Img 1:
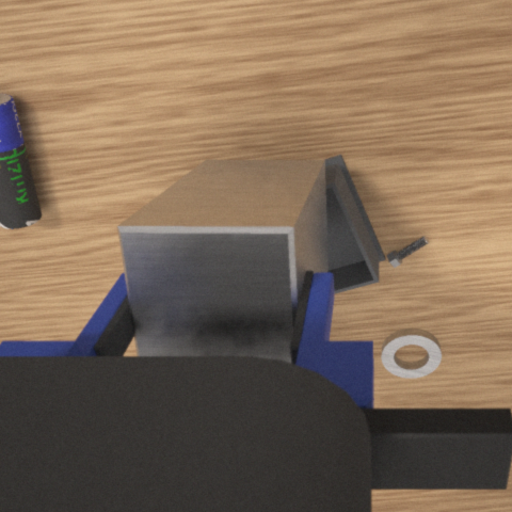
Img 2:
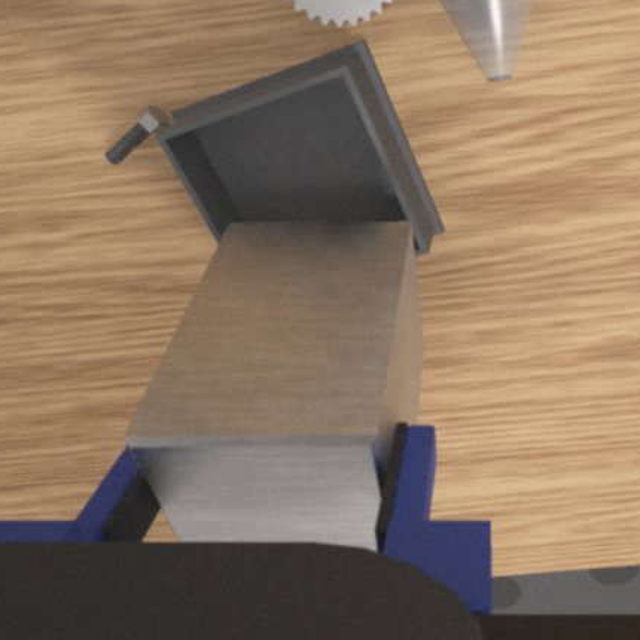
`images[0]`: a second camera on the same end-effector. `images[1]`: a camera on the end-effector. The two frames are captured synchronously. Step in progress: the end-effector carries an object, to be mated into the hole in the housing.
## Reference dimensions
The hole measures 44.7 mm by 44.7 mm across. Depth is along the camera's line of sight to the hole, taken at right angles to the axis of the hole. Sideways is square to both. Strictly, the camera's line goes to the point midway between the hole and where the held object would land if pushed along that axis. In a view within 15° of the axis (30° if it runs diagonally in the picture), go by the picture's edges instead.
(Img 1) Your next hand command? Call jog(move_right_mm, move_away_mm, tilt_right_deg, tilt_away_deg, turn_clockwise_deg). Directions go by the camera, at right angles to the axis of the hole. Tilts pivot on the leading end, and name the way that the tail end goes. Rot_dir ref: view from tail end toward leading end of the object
jog(14.2, 17.4, 4, 11, -19)
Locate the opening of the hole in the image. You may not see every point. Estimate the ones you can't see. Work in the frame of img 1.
(299, 251)
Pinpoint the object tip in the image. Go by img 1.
(269, 214)
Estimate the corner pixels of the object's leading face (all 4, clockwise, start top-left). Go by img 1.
(210, 162), (322, 162), (325, 264), (220, 263)
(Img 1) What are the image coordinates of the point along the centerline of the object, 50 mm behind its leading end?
(226, 283)
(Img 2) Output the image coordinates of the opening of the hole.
(297, 196)
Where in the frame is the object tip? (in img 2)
(335, 287)
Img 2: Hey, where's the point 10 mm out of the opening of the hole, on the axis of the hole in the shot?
(286, 213)
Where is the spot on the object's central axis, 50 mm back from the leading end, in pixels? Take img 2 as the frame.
(289, 458)
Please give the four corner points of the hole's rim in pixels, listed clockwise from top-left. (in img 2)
(164, 139), (343, 74), (420, 249), (258, 301)
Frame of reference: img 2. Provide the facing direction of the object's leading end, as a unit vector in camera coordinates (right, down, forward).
[-0.01, -0.64, 0.77]
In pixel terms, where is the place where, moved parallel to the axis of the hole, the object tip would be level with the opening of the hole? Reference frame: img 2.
(340, 275)
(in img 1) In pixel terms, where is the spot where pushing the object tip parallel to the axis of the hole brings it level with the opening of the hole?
(273, 205)
